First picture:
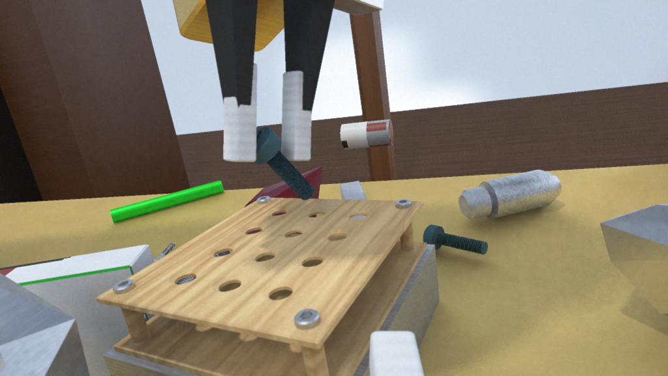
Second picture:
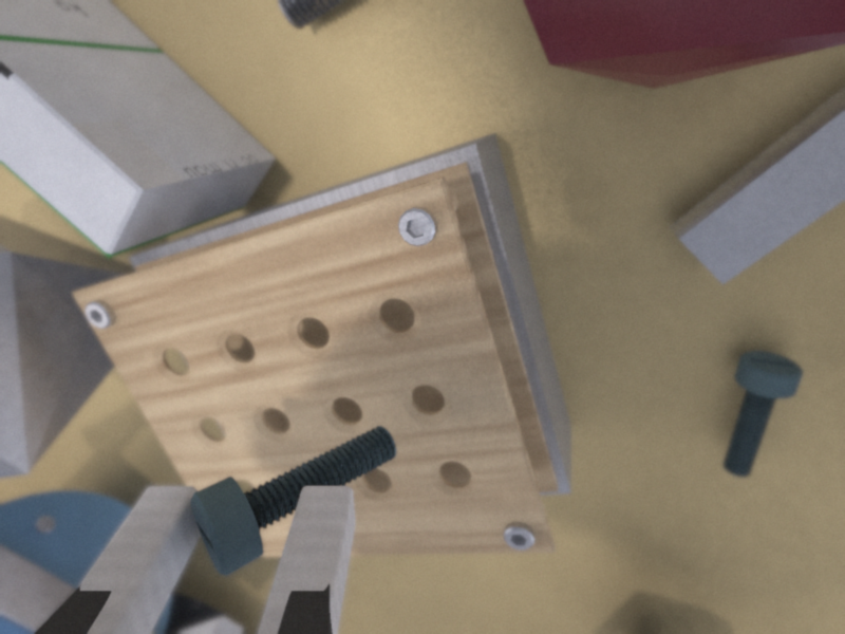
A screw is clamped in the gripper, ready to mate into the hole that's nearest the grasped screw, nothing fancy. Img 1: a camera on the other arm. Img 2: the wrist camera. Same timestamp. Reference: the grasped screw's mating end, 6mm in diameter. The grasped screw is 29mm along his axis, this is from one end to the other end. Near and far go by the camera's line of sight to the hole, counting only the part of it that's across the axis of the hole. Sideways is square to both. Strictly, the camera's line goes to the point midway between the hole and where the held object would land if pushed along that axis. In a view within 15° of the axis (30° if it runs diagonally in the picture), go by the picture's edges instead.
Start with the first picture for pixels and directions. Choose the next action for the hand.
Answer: Tilt the screw's rear end 26 degrees right and 24 degrees farther from the camera, pivoting on its tip. Shift the screw 1.9 mm right and 4.4 mm farther from the camera. Then guide it straight in.
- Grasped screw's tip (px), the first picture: [307, 193]
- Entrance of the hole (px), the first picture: [316, 212]
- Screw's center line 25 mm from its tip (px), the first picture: [264, 147]
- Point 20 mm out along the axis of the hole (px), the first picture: [307, 160]
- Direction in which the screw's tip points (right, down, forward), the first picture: [0.51, 0.59, 0.62]
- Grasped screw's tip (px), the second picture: [386, 441]
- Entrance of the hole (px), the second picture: [426, 403]
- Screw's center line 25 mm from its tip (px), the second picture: [235, 520]
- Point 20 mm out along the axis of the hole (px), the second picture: [388, 482]
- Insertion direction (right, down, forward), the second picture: [0.26, -0.41, 0.87]
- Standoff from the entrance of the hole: 9.1 mm
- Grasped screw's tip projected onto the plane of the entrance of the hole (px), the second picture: [403, 410]
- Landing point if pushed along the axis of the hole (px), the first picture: [312, 217]

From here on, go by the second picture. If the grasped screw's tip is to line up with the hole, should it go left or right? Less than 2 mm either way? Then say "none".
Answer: Right

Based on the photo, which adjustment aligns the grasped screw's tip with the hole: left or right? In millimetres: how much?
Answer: Right, 3.0 mm
